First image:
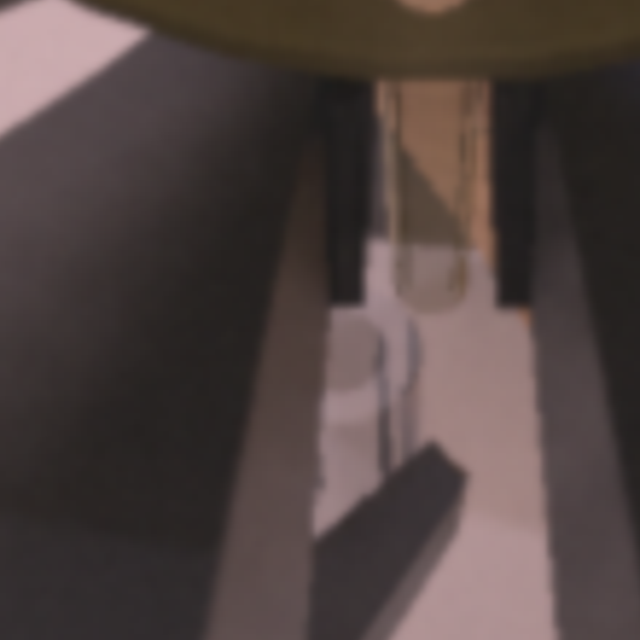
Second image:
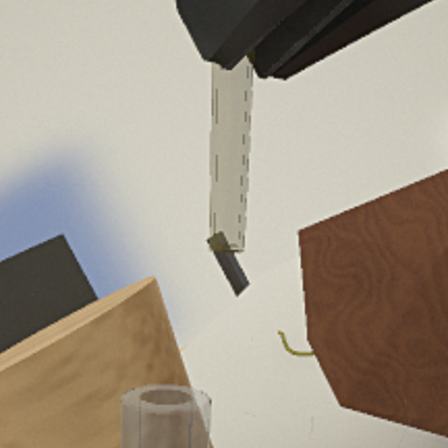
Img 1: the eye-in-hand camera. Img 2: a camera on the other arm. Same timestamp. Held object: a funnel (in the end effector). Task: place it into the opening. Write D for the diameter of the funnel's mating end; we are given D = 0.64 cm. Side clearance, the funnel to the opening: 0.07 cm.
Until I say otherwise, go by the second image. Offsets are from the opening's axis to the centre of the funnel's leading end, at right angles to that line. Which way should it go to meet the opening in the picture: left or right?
Left

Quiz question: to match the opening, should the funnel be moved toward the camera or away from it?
Toward it

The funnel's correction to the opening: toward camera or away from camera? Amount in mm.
Toward camera, 2 mm.

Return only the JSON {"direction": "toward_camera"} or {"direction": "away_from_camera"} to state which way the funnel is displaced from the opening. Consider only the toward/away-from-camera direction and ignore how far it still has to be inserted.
{"direction": "away_from_camera"}
